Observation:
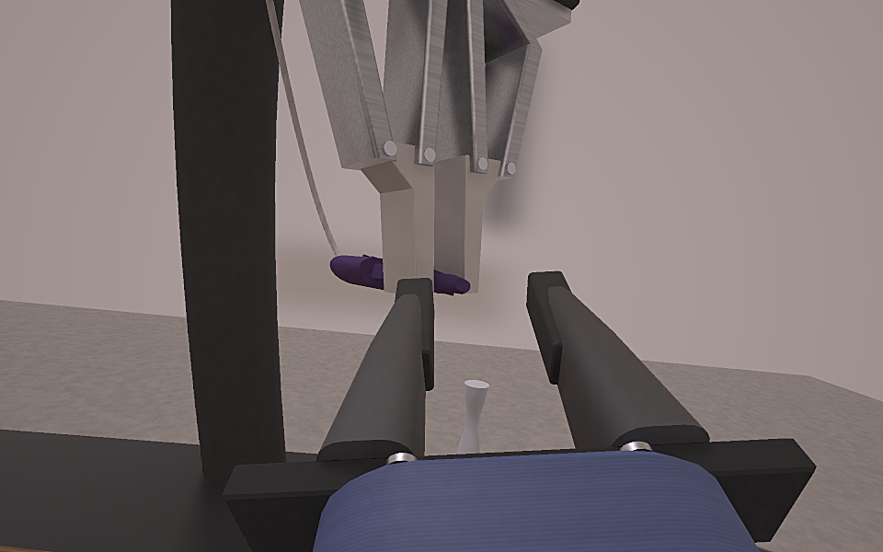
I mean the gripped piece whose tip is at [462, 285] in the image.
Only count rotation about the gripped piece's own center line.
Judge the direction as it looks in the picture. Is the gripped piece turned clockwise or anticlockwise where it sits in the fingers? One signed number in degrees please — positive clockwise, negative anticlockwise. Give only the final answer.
+20
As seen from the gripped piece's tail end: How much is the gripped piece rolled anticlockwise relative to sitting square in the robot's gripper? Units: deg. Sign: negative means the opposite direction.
+20
